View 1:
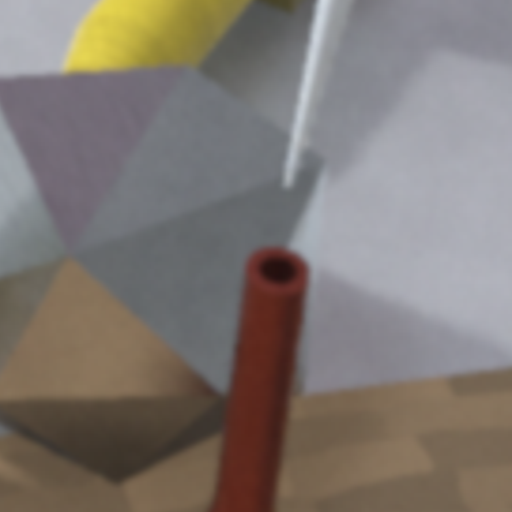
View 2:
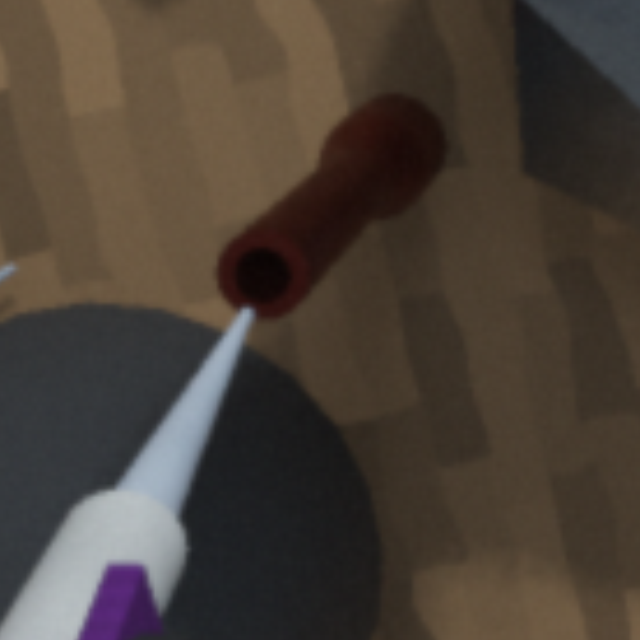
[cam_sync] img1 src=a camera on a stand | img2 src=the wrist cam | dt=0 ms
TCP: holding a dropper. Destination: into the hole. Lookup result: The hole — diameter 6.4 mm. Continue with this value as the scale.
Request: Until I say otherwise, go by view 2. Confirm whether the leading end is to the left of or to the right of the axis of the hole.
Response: right
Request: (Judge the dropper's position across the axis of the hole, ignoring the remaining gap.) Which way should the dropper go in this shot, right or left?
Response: It should go left.
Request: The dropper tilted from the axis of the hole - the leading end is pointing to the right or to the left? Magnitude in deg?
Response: left, 3°
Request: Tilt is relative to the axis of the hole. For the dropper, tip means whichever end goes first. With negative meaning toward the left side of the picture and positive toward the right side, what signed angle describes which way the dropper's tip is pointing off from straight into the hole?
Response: -3°
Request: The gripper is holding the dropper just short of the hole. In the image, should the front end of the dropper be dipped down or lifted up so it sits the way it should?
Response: down
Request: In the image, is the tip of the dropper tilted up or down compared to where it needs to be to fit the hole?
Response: up
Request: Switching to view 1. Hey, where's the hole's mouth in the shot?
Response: (278, 270)
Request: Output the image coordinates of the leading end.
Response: (288, 184)
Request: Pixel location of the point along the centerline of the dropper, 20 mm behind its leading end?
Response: (313, 88)
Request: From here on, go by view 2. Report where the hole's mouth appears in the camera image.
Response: (262, 275)
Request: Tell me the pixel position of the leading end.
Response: (247, 313)
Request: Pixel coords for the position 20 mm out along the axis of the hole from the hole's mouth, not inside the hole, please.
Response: (217, 319)
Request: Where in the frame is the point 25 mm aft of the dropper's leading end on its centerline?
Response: (199, 404)
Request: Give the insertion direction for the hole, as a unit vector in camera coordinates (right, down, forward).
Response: [-0.03, -0.21, 0.98]
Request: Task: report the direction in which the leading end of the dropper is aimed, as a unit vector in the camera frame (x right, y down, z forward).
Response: [-0.08, -0.29, 0.95]
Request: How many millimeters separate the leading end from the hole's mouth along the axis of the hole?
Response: 17.0 mm
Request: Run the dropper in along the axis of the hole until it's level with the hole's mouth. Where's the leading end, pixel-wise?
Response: (282, 277)
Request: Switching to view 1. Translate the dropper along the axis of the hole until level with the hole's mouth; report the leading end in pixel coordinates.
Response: (278, 259)
